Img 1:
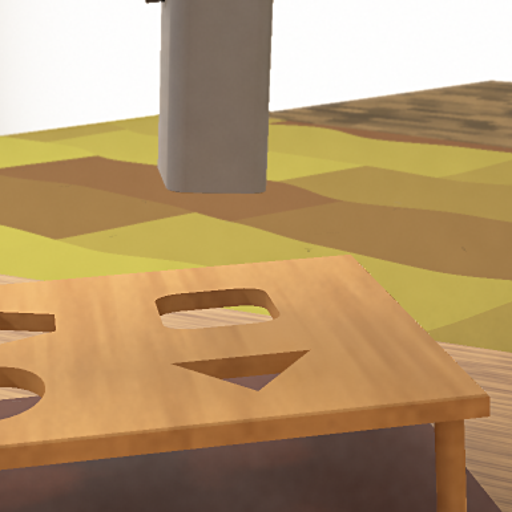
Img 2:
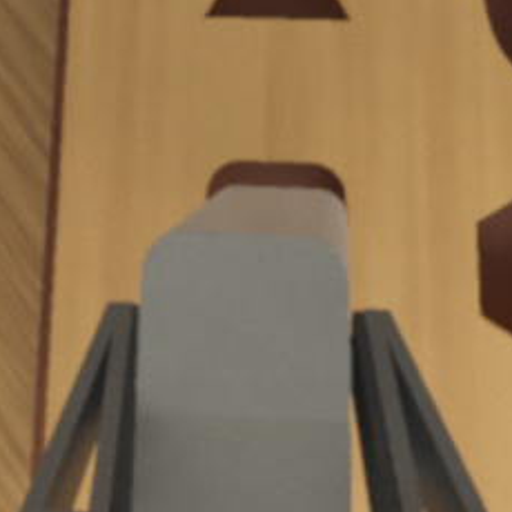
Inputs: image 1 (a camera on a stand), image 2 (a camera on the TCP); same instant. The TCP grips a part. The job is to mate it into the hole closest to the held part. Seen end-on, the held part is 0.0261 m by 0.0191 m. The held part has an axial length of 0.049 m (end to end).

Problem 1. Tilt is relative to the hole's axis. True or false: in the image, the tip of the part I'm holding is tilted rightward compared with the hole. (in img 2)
True
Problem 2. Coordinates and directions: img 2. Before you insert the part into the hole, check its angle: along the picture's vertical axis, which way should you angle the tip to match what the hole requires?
Up
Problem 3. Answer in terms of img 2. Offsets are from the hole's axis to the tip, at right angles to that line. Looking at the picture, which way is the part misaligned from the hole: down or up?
Up
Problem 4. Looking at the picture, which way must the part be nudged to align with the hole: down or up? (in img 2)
Down
